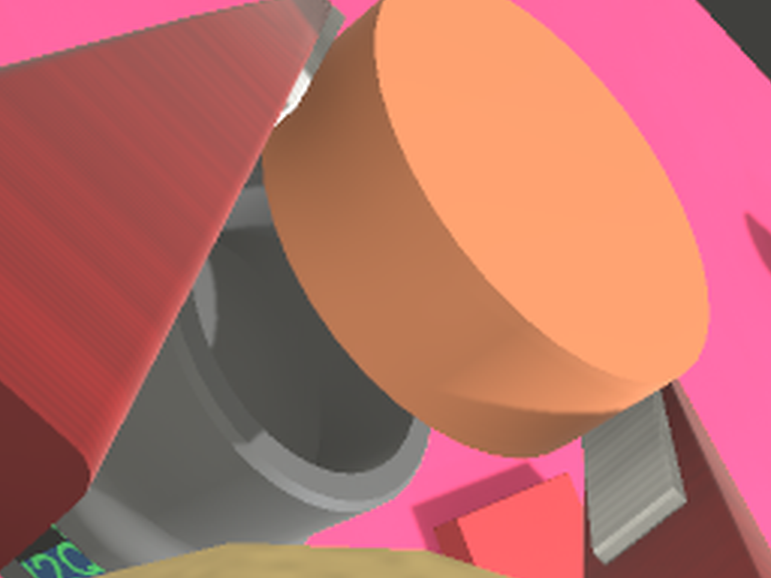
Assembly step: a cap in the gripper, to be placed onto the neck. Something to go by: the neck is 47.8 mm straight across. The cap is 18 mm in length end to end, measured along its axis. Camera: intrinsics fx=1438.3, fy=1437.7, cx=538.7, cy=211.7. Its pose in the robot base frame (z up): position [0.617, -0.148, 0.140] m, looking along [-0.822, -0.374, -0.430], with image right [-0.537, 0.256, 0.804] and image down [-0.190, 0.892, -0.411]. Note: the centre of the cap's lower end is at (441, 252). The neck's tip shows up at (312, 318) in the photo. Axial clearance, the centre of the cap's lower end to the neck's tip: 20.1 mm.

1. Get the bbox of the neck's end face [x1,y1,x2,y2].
[167, 147, 433, 501]
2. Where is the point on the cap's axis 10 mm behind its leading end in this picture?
(503, 207)
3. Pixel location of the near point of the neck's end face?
(200, 375)
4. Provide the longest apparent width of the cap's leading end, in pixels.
456
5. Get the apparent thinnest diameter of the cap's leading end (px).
242
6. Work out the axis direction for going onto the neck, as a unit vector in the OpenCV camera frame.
[-0.80, 0.41, 0.43]
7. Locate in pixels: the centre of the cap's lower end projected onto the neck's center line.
(442, 251)
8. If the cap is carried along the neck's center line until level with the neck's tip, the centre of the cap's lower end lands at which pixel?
(312, 319)
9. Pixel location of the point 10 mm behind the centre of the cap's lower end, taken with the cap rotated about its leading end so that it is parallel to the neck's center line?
(511, 216)
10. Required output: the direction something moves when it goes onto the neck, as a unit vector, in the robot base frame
[0.00, 0.00, -1.00]
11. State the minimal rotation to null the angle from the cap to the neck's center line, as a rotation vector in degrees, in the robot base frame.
[-6, -5, 0]
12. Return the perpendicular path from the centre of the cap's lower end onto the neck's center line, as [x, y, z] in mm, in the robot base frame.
[-0.1, -0.1, 0.0]
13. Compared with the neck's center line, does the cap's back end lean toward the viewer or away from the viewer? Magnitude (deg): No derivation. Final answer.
2° toward
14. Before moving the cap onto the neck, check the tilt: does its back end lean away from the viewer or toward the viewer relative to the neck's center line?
Toward
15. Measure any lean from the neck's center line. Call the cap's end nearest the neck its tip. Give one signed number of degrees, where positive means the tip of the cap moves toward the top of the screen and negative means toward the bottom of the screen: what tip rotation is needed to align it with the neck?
8
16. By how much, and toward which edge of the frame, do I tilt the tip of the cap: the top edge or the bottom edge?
8° toward the top edge
